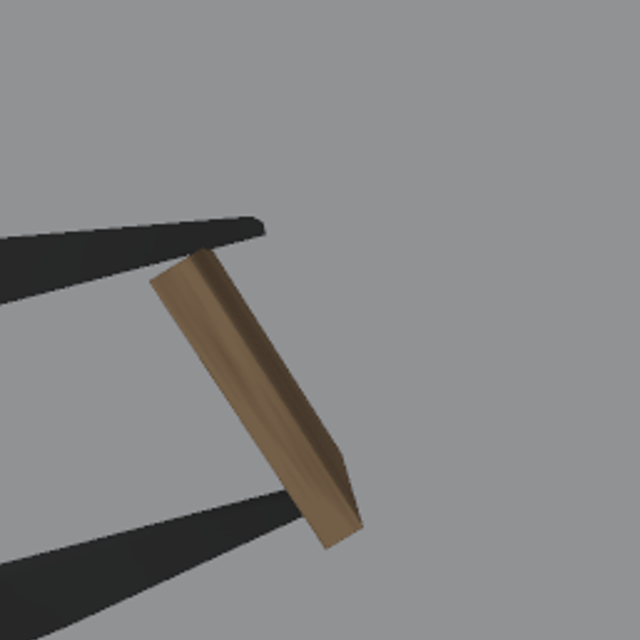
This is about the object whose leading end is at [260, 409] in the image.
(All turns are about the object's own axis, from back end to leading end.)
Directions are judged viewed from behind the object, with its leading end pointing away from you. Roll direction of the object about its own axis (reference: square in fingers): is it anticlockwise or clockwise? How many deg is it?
clockwise, 17°
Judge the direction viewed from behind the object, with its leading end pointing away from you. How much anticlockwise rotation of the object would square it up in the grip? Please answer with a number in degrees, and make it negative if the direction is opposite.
17
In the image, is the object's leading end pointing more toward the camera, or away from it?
toward
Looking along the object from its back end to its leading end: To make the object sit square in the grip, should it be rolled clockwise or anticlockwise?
anticlockwise
